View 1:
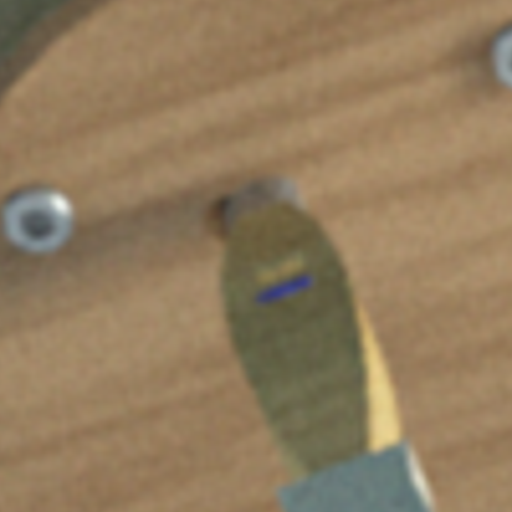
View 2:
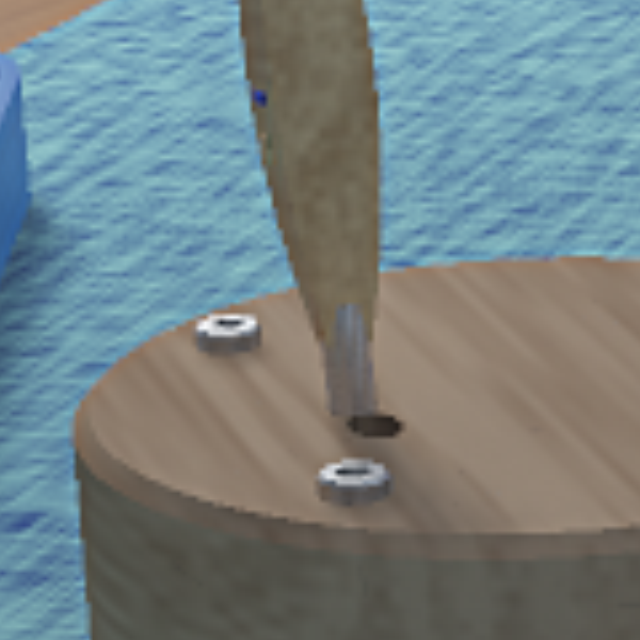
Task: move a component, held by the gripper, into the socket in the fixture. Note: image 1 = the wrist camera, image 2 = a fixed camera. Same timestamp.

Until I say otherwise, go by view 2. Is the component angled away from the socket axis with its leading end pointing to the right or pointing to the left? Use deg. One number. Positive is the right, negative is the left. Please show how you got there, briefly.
Leading end at [353, 411]
20 mm back along its center line: [317, 132]
If it were straight, that would be at [338, 138]
The difference has a component of 21.0 px to the left
At about 14.15 px/mm, that's 21.0 / 14.15 = 1.5 mm
Its tail end leans asin(1.5 / 20) = 4° that way, so its leading end points to the right
Final answer: 4
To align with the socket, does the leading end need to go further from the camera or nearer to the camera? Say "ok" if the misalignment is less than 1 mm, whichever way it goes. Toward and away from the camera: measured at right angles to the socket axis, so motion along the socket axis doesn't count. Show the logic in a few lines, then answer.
View 2: leading end at [353, 411], socket at [375, 425]
View 1: leading end at [260, 199], socket at [241, 215]
Let g be the gap along the axis, d the offset away from view 2's camera, and s the offset to the right in view 2
s ≈ -1.5 mm
In view 2 it looks 1.1 mm out along the axis: 0.95 g + 0.31 d = 1.1
In view 1 it looks 1.3 mm across the axis (right is positive): 0.98 d + 0.18 s = 1.3
Solving: g = 0.6 mm, d = 1.6 mm
Final answer: Nearer
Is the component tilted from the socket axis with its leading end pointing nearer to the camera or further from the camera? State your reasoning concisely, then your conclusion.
If it were straight, the component would be seen about 72° from end-on
It's seen about 81° from end-on
Its tail end leans 81 - 72 = 9° further from the camera, so its leading end points nearer to the camera
Final answer: Nearer
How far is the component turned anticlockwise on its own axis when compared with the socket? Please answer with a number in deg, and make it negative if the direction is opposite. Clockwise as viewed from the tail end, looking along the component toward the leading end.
-1
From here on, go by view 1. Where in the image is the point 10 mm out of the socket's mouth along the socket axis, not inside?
[237, 285]
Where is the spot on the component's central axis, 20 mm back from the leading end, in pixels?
[298, 319]
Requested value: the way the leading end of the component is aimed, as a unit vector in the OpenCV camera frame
[-0.15, -0.55, 0.82]
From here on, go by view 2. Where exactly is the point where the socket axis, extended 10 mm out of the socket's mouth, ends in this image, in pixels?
[367, 290]
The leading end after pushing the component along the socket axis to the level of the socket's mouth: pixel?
[354, 419]
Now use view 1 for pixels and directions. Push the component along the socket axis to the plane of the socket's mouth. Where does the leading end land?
[261, 195]
